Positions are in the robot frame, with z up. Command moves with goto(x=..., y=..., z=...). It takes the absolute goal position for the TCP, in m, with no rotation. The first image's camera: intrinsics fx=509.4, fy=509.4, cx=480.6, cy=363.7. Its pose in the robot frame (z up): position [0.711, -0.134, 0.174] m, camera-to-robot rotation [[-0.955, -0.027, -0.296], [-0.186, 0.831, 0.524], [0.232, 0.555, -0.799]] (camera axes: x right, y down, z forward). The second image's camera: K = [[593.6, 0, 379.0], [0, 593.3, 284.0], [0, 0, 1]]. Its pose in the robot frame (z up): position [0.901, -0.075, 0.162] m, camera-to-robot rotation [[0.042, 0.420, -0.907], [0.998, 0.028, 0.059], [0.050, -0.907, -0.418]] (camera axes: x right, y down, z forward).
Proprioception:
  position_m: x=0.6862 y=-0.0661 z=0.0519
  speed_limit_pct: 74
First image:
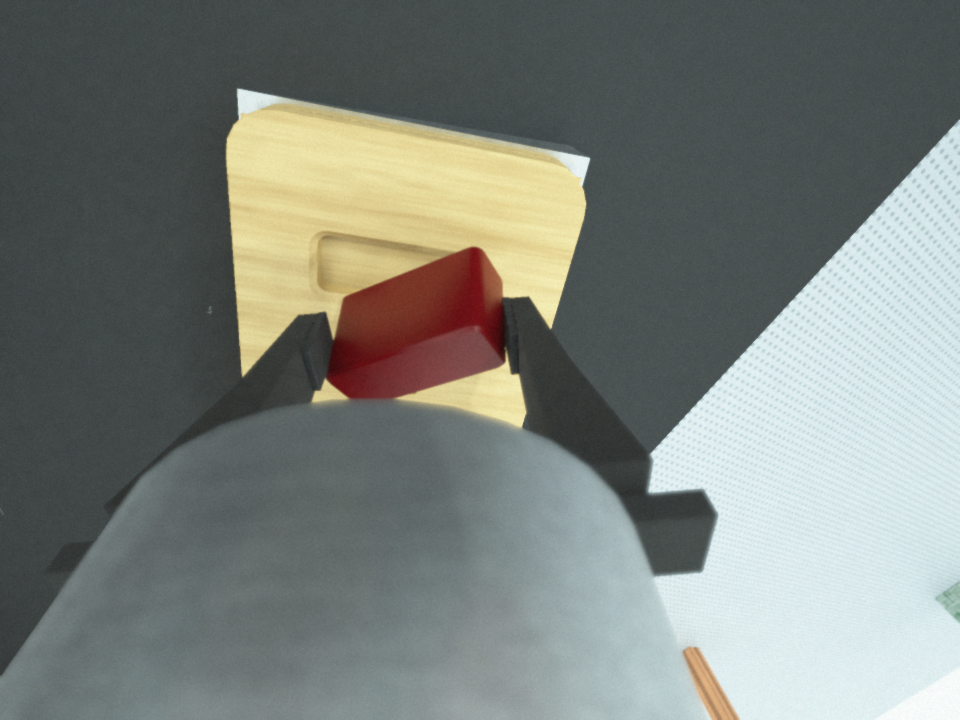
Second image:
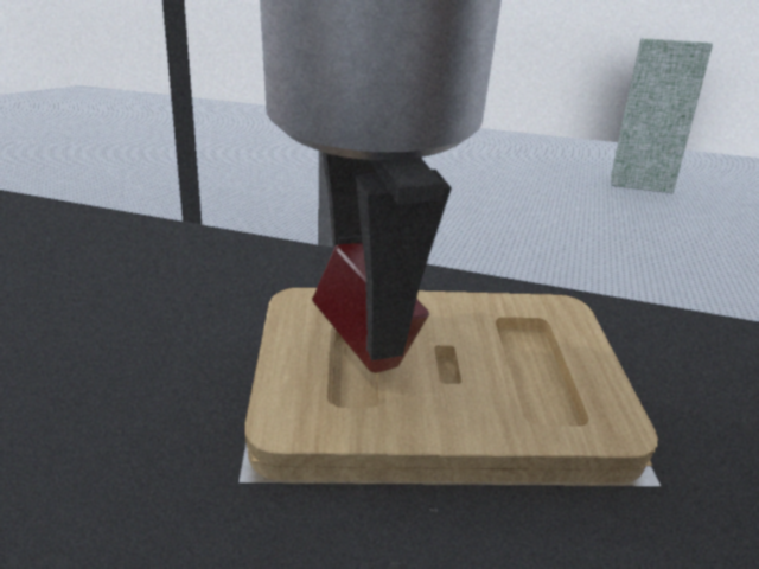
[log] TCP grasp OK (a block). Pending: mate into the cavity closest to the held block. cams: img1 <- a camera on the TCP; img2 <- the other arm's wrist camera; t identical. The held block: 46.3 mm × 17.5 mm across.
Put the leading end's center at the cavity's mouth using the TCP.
goto(x=0.6925, y=-0.0651, z=0.0414)
